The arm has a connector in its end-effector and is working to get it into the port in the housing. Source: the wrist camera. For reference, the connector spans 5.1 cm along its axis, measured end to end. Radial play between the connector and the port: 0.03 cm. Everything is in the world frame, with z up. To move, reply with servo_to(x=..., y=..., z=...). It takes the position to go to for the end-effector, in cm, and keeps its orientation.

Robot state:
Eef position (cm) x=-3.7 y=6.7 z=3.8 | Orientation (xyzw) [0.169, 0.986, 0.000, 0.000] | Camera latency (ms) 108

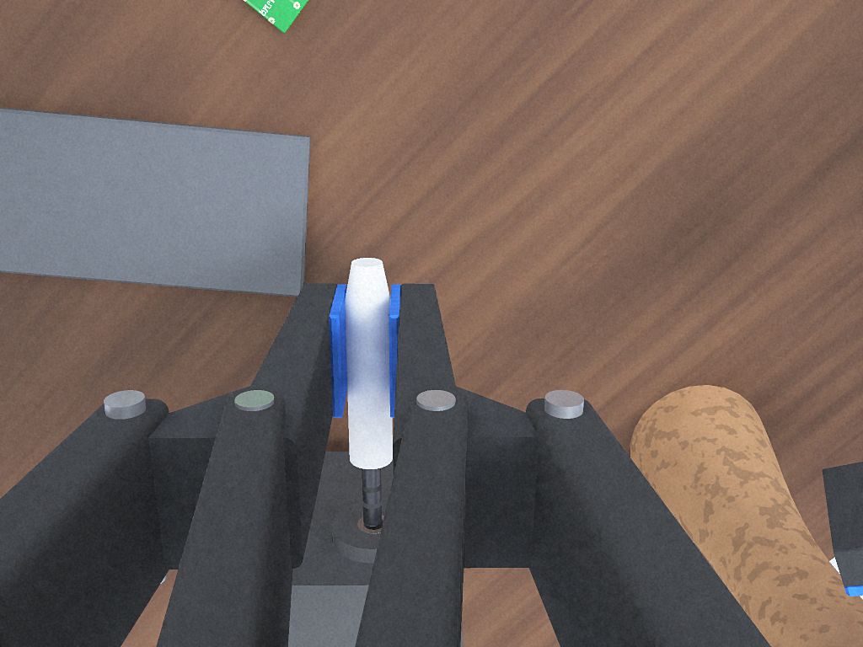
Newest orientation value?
[0.169, 0.986, 0.000, 0.000]

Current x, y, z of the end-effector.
x=-3.7 y=6.7 z=3.8
